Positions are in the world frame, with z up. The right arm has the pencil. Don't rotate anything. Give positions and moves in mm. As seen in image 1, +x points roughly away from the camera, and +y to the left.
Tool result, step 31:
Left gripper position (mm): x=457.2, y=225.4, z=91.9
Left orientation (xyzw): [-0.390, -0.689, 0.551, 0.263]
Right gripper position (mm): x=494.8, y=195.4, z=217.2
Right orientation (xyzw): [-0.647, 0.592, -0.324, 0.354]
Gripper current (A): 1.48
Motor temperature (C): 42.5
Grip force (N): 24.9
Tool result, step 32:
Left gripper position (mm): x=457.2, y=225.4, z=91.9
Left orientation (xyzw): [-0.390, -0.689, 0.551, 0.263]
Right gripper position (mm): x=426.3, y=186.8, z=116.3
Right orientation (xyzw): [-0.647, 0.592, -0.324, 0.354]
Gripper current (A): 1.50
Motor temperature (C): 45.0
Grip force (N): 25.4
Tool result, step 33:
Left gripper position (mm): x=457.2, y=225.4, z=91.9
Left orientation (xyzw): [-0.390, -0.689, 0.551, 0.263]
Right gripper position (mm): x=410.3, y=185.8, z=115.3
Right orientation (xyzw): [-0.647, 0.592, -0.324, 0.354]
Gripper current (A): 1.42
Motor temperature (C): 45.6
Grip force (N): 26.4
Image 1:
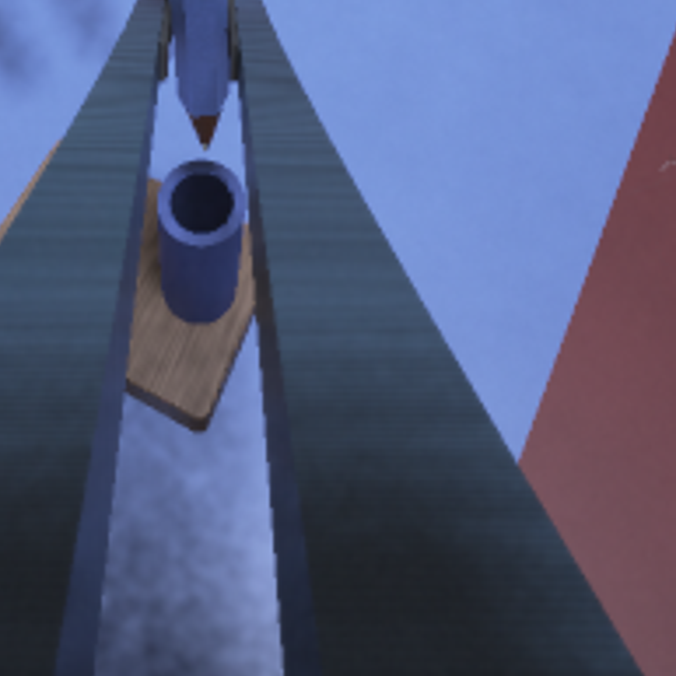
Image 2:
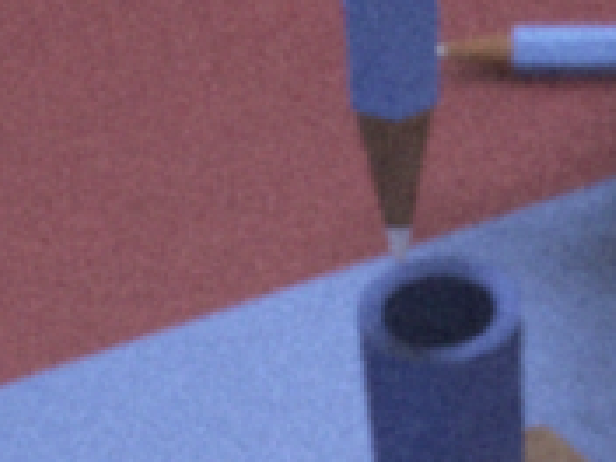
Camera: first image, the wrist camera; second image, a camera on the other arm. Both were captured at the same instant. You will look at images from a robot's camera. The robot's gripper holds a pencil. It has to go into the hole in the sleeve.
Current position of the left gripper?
x=457.2, y=225.4, z=91.9
